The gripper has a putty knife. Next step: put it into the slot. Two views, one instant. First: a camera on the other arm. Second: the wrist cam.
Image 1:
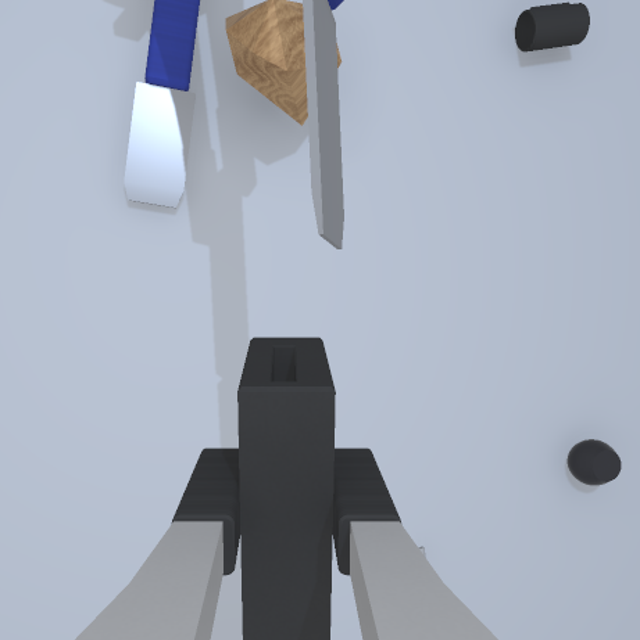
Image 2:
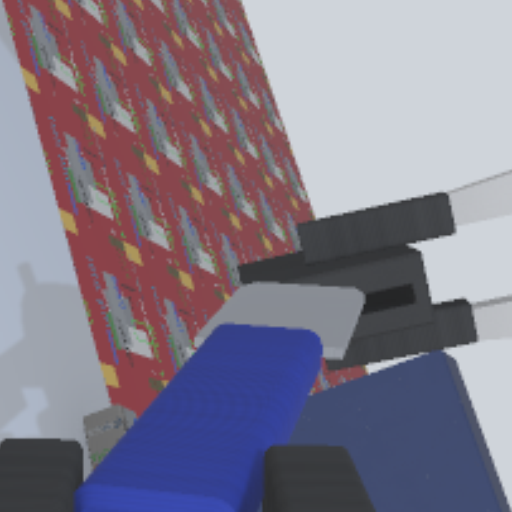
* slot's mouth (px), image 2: (353, 306)
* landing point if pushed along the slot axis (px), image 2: (297, 276)
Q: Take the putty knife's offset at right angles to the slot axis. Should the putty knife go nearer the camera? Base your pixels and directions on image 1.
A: Yes
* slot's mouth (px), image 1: (283, 361)
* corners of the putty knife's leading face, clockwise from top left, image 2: (258, 281), (355, 288), (355, 292), (257, 286)
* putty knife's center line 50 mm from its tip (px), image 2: (270, 342)
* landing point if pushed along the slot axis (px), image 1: (329, 349)
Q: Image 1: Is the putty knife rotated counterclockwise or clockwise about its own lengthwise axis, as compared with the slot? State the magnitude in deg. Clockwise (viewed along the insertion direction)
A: clockwise, 14 deg
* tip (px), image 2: (306, 287)
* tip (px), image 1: (331, 242)
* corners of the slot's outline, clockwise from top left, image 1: (273, 345), (294, 345), (296, 381), (270, 381)
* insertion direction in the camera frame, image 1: [0.00, 0.96, 0.26]
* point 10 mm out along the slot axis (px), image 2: (359, 312)
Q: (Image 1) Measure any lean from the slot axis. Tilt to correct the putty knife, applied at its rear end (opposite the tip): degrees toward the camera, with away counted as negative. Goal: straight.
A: 13°
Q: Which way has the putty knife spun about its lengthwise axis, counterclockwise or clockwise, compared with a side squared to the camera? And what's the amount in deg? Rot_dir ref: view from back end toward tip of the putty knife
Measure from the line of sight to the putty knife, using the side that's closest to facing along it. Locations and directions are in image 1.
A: clockwise, 10 deg
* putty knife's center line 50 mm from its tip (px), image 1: (320, 10)
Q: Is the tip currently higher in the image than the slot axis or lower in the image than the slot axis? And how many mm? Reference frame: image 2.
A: higher, 7.4 mm
